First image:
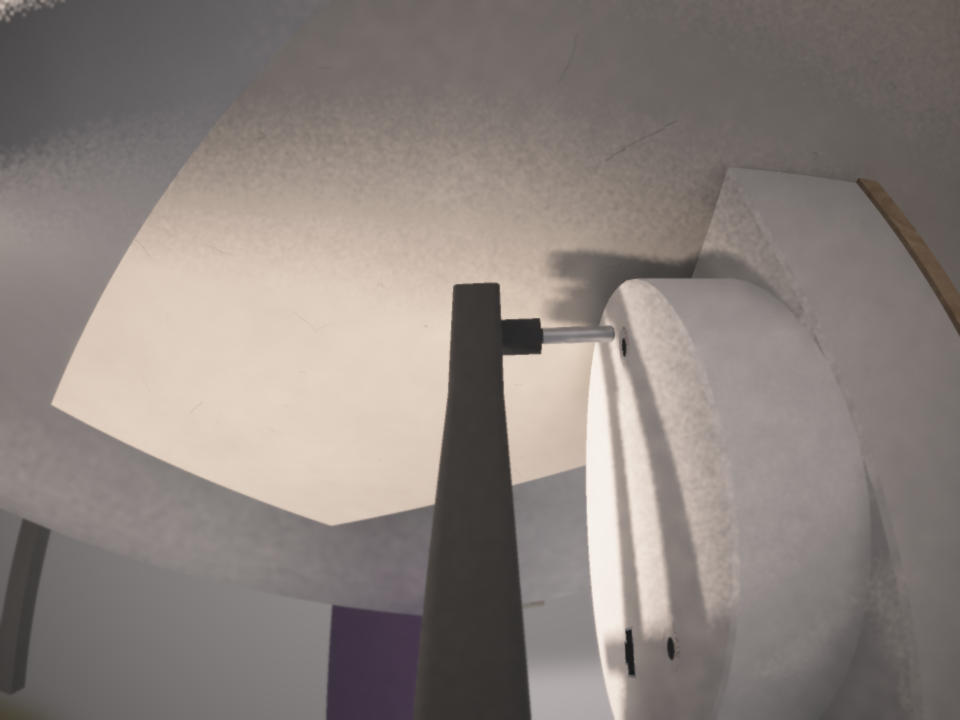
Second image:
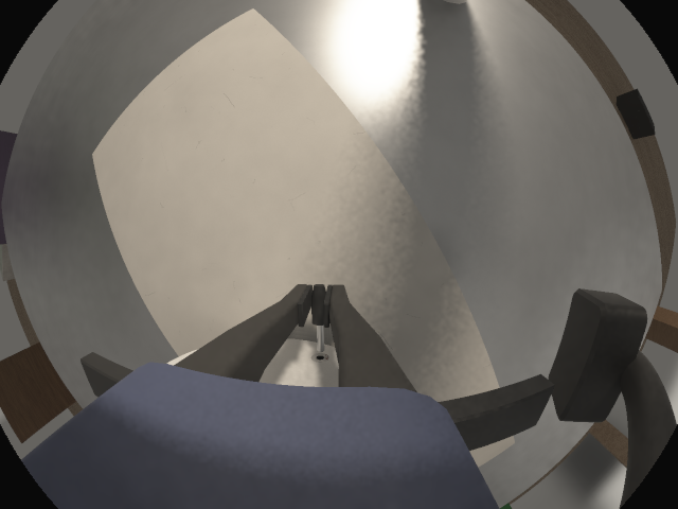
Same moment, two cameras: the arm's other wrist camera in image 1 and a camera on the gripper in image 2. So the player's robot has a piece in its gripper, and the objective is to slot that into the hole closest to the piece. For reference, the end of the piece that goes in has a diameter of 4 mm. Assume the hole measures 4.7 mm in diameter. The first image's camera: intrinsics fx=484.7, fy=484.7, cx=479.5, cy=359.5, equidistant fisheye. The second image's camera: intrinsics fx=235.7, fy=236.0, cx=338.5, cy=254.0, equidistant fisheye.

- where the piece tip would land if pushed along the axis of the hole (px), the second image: (321, 354)
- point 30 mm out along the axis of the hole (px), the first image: (499, 352)
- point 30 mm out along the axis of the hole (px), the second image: (318, 307)
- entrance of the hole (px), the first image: (624, 347)
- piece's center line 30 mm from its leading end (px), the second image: (319, 301)
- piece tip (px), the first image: (613, 333)
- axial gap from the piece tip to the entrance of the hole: 2 mm
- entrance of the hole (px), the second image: (320, 357)
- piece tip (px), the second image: (321, 351)
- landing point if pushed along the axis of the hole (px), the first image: (621, 333)
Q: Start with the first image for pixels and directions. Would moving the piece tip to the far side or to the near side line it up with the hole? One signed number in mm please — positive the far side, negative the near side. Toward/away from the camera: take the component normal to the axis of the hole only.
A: -2
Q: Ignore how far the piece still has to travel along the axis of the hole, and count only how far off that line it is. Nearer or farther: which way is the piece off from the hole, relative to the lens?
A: Farther
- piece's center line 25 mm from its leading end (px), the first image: (511, 337)
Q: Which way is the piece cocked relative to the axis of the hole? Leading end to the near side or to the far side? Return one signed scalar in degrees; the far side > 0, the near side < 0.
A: 0
